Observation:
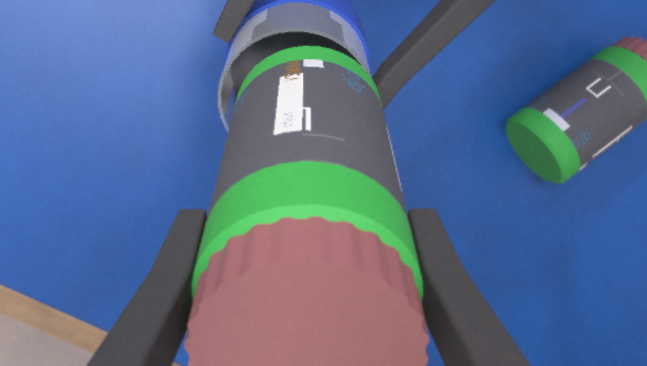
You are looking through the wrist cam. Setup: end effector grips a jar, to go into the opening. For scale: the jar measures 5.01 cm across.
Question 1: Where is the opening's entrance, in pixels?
(296, 101)
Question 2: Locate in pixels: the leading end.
(308, 110)
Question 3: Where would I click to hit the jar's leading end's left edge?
(242, 108)
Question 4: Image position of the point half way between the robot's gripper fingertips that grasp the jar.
(307, 229)
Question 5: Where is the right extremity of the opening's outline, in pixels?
(370, 103)
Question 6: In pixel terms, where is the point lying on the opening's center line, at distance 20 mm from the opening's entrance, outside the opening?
(295, 130)
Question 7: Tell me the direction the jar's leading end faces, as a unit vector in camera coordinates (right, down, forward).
[0.01, -0.42, 0.91]
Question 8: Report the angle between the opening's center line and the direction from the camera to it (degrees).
27
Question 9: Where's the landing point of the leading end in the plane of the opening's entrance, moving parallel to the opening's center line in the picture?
(308, 106)
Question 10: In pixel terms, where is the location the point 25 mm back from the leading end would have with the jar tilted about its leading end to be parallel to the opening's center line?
(308, 147)
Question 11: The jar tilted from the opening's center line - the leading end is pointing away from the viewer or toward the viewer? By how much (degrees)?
1 deg toward
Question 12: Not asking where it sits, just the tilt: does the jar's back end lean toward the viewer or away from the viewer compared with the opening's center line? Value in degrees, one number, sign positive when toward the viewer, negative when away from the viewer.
-1
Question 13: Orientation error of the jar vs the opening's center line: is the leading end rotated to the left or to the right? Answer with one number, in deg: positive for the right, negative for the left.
0
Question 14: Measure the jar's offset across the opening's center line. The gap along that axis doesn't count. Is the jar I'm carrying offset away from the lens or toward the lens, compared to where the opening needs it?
It's offset away from the lens.
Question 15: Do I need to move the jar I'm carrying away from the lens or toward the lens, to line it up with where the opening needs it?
I need to move it toward the lens.
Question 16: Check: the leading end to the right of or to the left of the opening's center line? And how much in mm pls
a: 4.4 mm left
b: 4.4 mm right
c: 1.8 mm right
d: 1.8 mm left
b
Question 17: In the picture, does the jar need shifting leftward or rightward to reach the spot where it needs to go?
It needs shifting leftward.
